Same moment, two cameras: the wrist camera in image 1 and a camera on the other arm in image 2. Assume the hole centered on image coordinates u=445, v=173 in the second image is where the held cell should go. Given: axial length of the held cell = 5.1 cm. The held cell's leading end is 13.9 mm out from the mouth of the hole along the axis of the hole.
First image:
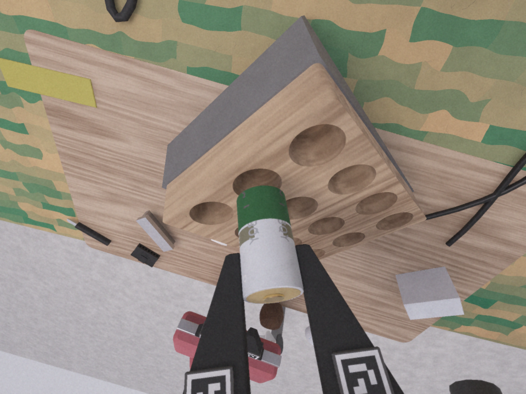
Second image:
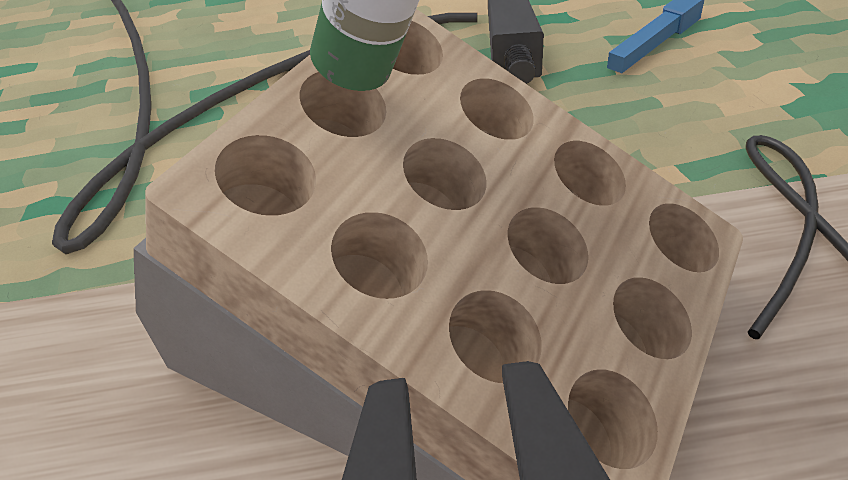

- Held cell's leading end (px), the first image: [260, 199]
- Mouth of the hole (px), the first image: [297, 208]
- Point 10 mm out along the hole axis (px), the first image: [299, 221]
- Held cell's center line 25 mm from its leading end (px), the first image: [266, 242]
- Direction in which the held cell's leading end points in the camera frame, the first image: [-0.11, -0.82, 0.56]
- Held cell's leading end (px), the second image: [351, 60]
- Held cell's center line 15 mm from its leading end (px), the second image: [362, 23]
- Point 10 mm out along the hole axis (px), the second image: [456, 154]
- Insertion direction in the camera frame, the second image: [-0.33, 0.52, 0.79]
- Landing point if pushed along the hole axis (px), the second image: [341, 91]
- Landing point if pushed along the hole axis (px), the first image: [258, 179]
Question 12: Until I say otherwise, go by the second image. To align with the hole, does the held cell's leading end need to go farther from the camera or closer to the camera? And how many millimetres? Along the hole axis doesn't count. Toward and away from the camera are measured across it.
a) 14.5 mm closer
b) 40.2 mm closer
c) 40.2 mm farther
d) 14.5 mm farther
a
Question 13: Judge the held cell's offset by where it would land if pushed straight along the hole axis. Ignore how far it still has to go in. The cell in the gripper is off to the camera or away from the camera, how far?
Away from the camera, 14.5 mm.
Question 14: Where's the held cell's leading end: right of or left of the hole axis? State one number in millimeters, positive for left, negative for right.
41.5
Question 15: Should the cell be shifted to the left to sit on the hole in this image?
No
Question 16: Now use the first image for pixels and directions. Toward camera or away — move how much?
39.1 mm away from the camera.
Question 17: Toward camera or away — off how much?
39.1 mm toward the camera.
